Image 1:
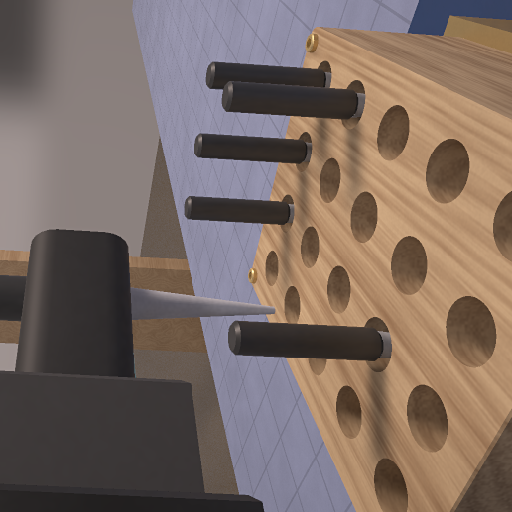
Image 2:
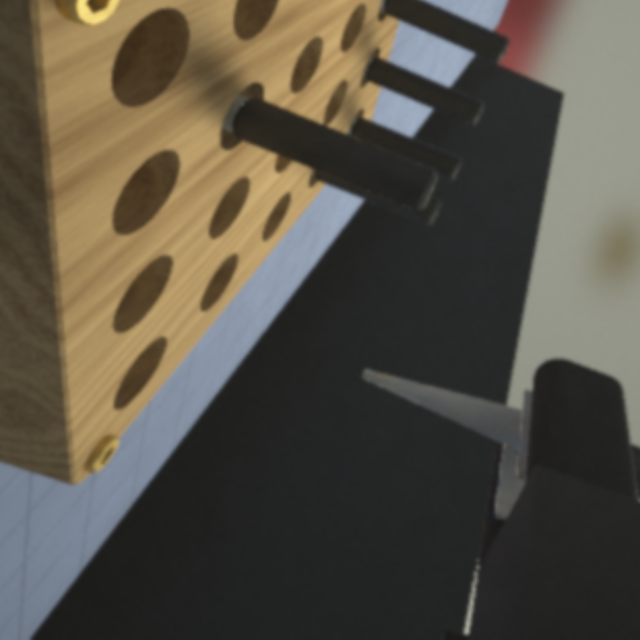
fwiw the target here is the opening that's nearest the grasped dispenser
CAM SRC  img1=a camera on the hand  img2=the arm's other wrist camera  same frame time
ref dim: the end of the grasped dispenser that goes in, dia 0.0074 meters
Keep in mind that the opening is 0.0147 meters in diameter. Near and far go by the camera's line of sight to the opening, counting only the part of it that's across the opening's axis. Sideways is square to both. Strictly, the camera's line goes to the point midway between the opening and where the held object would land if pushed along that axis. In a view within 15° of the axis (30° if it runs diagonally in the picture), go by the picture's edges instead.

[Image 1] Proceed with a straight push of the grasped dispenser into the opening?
Yes. It's lined up and straight, so slide it straight in.
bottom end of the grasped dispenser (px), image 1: (273, 310)
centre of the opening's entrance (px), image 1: (469, 331)
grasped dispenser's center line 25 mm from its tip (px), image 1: (152, 304)
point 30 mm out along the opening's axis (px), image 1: (328, 324)
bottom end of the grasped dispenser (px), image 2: (363, 373)
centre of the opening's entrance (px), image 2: (144, 293)
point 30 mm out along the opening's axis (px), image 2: (304, 351)
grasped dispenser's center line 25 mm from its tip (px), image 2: (484, 416)
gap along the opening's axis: 42 mm
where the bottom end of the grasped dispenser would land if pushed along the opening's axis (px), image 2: (148, 295)
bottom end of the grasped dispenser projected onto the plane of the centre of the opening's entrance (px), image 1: (470, 320)
